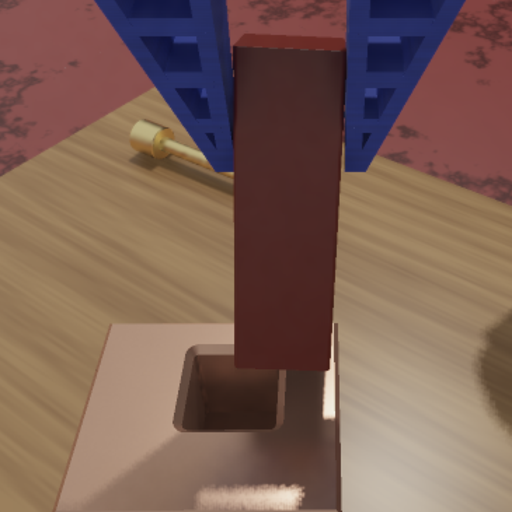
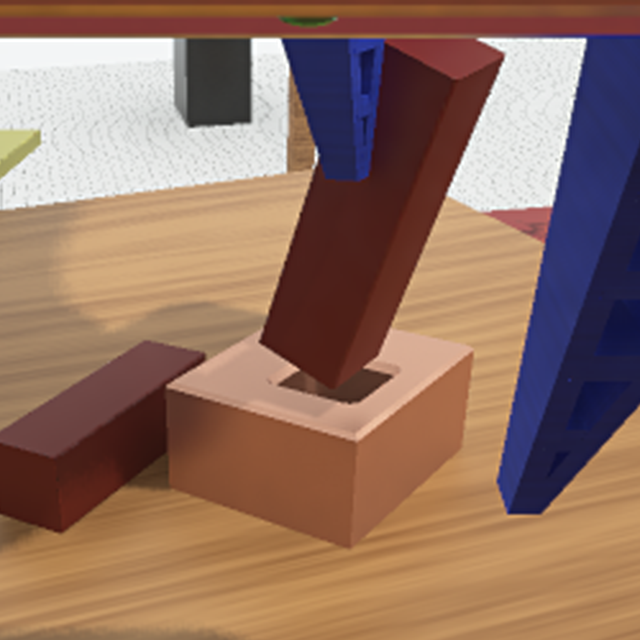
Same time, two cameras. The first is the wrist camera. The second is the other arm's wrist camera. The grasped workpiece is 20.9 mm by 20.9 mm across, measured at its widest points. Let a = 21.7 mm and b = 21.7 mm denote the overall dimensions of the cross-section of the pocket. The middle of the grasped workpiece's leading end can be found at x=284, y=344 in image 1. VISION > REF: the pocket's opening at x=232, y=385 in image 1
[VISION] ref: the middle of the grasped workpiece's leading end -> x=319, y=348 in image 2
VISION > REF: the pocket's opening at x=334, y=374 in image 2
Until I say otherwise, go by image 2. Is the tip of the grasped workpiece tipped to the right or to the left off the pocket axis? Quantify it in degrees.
16° left

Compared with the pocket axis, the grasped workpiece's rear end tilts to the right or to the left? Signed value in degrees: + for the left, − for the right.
-16

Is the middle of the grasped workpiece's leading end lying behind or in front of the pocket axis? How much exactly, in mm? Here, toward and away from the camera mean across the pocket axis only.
12.6 mm in front

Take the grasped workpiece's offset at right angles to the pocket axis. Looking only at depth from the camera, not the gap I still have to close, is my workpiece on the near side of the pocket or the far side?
It's on the near side.

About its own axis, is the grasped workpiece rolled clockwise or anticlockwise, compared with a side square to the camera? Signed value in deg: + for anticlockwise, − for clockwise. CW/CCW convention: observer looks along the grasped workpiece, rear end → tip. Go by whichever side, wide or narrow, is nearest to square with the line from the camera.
-21

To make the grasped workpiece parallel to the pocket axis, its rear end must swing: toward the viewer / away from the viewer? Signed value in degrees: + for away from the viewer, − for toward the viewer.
12

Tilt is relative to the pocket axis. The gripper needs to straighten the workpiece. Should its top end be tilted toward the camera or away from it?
away

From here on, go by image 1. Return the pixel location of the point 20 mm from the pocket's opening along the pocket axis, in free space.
x=224, y=331

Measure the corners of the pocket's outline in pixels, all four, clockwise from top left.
x=193, y=349, x=279, y=349, x=275, y=425, x=179, y=425

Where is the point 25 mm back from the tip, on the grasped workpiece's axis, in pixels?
x=287, y=245

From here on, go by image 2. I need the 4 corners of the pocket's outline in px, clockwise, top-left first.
x=272, y=380, x=318, y=350, x=396, y=368, x=351, y=401

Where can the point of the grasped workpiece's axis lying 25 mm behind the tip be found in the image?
x=355, y=252

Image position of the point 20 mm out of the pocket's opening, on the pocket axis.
x=338, y=293

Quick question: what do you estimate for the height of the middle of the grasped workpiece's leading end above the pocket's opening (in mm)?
11.8

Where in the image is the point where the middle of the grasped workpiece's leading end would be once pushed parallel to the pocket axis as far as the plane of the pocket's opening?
x=317, y=396

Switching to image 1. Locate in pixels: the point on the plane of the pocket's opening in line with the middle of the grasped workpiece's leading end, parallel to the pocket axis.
x=286, y=375

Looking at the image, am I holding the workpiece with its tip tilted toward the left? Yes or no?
Yes

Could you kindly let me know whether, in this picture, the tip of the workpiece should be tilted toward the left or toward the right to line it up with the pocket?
The tip should be tilted toward the right.

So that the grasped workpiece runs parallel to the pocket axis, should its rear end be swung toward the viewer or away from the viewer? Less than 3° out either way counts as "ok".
toward

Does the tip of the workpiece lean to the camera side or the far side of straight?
It leans to the camera side, by 19°.

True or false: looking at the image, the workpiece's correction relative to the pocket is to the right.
False
